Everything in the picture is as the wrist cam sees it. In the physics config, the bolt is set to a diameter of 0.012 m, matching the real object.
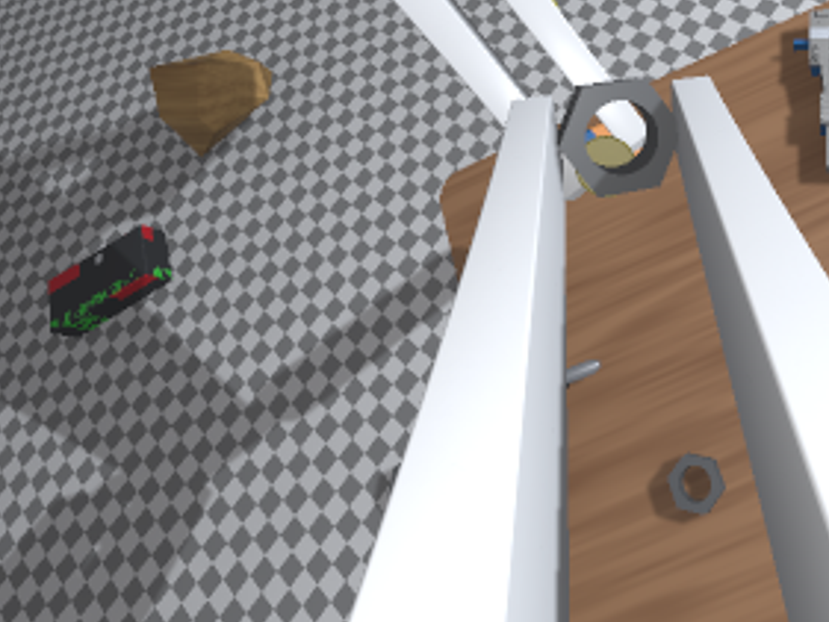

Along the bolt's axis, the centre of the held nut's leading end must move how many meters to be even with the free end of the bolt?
Can't tell exactly when looking along the axis: about 0.0000 to 0.0070 m. A side view would settle it.
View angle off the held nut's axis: 11.3°
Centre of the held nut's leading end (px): (612, 132)

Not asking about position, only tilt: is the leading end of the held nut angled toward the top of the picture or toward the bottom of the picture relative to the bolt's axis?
Up

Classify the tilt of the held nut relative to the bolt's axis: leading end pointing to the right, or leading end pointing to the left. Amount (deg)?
10.2° left

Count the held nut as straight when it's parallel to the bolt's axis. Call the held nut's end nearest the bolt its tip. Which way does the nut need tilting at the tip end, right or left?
Right
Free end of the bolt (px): (605, 166)
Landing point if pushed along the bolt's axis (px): (612, 132)

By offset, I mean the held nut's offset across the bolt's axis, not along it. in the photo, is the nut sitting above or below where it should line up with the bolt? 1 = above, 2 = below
1
